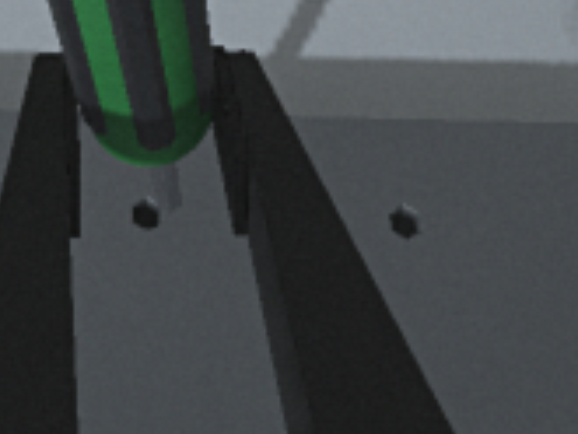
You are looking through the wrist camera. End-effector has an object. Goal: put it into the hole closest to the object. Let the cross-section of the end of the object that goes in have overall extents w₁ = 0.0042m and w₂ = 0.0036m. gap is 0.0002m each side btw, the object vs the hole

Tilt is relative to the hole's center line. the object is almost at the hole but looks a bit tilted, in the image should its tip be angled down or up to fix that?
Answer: its tip should be angled up.

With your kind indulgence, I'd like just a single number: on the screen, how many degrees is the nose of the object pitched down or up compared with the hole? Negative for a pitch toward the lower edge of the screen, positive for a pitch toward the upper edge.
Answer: -6°

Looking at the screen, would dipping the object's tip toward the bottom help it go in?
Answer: No

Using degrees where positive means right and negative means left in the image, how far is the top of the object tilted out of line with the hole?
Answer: -4°

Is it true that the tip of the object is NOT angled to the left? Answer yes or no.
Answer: yes

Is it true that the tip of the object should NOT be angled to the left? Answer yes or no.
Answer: no

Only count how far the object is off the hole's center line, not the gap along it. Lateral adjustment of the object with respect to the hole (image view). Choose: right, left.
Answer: Left
